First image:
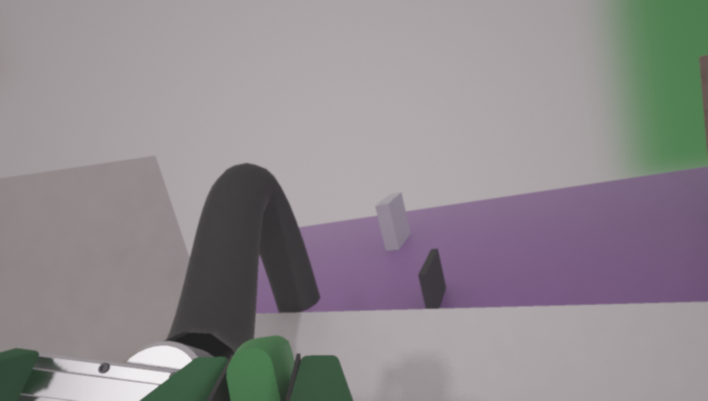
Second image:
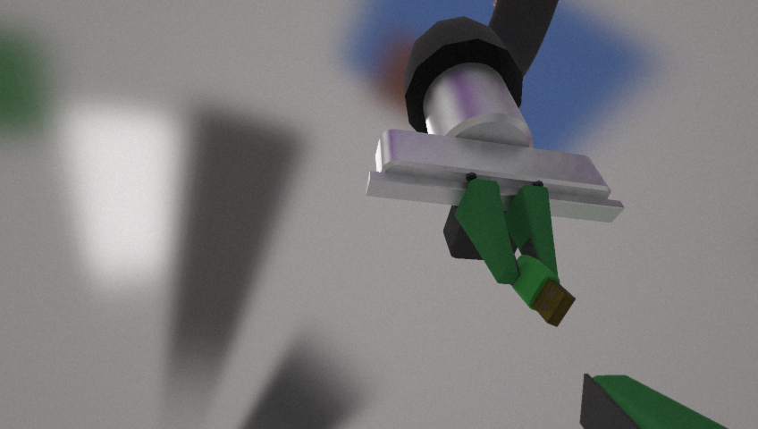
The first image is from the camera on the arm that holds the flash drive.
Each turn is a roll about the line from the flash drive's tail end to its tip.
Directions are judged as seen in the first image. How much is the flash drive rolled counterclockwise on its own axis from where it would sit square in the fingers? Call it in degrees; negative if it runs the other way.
17

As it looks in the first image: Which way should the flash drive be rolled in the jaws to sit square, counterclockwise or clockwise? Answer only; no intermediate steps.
Clockwise

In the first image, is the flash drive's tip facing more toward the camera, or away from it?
Away

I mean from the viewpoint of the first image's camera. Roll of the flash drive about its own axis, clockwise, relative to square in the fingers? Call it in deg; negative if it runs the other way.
-17
